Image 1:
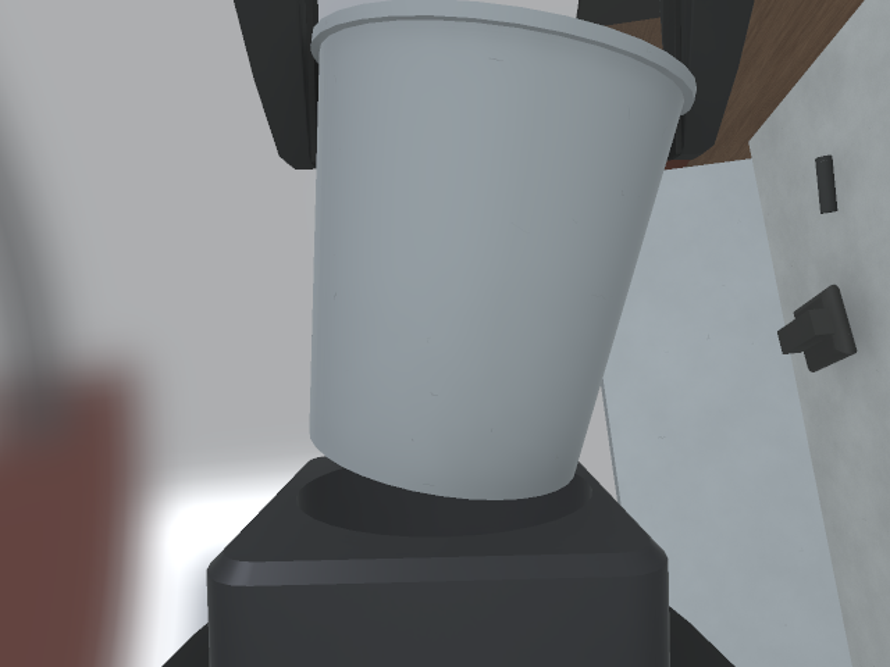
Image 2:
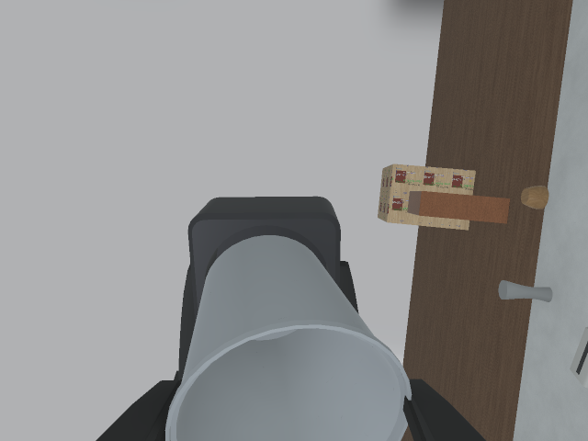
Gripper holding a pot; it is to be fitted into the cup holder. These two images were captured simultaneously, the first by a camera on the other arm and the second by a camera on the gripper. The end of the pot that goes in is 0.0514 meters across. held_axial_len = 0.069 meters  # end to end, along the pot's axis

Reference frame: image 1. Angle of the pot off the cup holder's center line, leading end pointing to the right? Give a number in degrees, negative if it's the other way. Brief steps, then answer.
Leading end at [442, 442]
50 mm back along its center line: [483, 183]
If it were straight, that would be at [436, 185]
The difference has a component of 46.0 px to the right
At about 5.3 px/mm, that's 46.0 / 5.3 = 8.7 mm
Its tail end leans asin(8.7 / 50) = 10° that way, so its leading end points to the left
=> -10
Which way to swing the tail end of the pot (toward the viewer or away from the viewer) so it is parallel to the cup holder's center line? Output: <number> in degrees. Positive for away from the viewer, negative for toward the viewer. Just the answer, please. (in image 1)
+7
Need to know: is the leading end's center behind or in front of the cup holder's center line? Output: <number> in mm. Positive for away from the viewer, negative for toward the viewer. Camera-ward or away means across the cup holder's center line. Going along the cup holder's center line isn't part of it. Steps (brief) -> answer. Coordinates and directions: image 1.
Image 1: leading end at [442, 442], cup holder at [444, 486]
Image 2: leading end at [266, 290], cup holder at [267, 285]
Let g be the gap along the axis, d the offset away from image 1's camera, and s the offset to the right in image 1
s ≈ -0.1 mm
In image 1 it looks 8.3 mm out along the axis: 0.96 g + 0.26 d = 8.3
In image 2 it looks 2.1 mm out along the axis: 0.42 g - 0.89 d - 0.16 s = 2.1
Solving: g = 8.2 mm, d = 1.5 mm
=> +1.5
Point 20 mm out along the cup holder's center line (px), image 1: [441, 383]
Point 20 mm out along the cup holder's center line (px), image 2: [264, 307]
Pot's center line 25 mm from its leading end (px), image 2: [273, 327]
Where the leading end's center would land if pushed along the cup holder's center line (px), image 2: [267, 282]
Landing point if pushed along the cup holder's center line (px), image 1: [443, 484]
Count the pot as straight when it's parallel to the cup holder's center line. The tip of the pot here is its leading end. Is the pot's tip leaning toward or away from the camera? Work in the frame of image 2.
It's leaning toward the camera.
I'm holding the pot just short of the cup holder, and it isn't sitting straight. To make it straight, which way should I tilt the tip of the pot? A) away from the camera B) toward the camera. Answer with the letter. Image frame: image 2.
A
